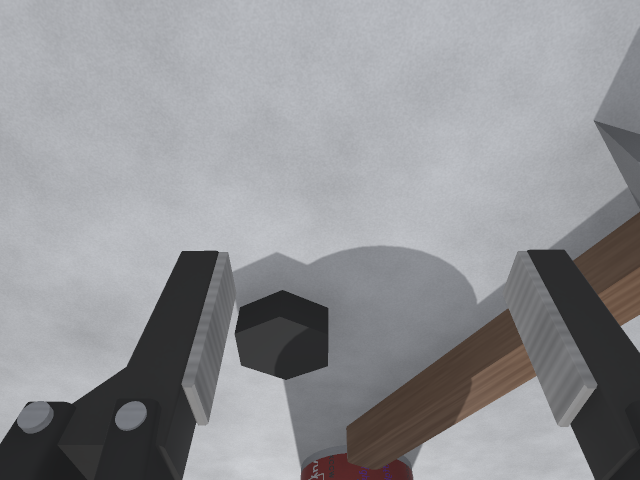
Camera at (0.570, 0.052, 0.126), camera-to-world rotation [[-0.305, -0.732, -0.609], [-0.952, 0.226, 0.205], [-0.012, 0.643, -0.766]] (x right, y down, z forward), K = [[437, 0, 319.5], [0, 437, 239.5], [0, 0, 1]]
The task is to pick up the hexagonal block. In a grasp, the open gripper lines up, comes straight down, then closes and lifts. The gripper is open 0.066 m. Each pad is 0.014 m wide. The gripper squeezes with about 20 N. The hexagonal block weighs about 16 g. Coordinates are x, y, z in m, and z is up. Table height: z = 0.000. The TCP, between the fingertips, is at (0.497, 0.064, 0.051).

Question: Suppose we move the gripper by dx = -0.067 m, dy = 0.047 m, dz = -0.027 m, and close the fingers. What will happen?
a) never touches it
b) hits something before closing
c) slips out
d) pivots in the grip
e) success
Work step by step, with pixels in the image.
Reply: Open fingertips: (208, 363) and (372, 363)
Their height above the table: 0.023 m
Way in: clear.
Between the pads: nothing. They close 0.009 m short of it.
Answer: a

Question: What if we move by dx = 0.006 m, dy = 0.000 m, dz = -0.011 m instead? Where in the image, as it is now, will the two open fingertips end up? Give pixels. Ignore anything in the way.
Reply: (229, 226) and (494, 225)

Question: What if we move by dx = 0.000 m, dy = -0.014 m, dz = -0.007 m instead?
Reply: (288, 239) and (557, 238)
